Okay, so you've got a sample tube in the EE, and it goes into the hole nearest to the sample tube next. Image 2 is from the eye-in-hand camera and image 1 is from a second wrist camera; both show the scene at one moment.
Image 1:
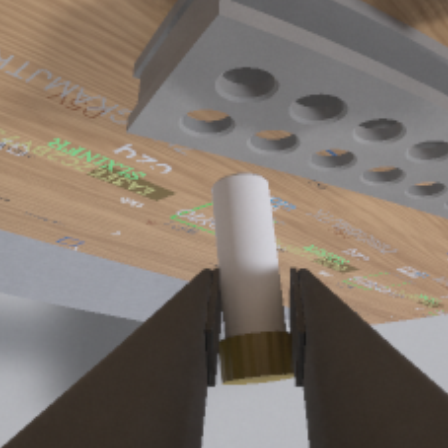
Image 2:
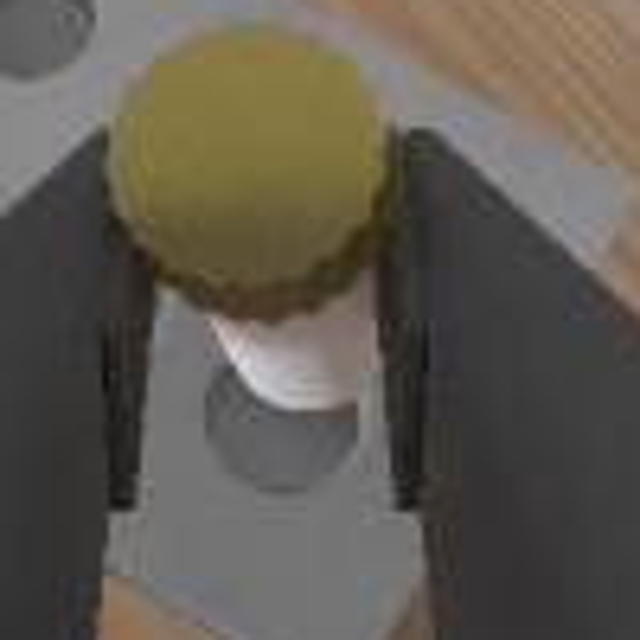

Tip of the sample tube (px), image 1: [239, 184]
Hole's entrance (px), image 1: [246, 86]
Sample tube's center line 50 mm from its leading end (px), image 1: [259, 364]
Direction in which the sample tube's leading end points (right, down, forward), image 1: [-0.11, -0.95, 0.30]
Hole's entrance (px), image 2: [287, 412]
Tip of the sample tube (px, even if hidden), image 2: [310, 333]
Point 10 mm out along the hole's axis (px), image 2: [288, 393]
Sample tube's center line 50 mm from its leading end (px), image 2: [251, 169]
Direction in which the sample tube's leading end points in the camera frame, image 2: [0.11, 0.36, 0.93]
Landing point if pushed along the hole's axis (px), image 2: [303, 404]
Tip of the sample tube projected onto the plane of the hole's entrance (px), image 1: [240, 87]
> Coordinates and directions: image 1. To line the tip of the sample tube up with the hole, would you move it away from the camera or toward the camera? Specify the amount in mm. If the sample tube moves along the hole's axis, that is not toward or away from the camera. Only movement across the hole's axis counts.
Toward, 0.9 mm
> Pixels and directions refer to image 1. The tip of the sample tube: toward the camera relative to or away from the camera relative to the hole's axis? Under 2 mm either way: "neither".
neither
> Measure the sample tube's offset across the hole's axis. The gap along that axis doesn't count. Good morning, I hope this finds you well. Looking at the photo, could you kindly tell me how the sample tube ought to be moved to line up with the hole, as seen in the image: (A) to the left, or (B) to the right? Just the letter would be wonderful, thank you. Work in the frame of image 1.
B
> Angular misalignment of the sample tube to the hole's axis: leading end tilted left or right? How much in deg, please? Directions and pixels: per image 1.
Left, 6 deg
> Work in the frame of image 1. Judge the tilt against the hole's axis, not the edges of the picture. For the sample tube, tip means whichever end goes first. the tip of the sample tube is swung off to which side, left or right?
left
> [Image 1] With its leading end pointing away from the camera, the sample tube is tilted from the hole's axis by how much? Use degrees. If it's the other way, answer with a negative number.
1
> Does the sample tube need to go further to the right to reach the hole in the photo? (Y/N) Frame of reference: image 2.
N
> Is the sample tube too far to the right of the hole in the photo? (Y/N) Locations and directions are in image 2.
Y
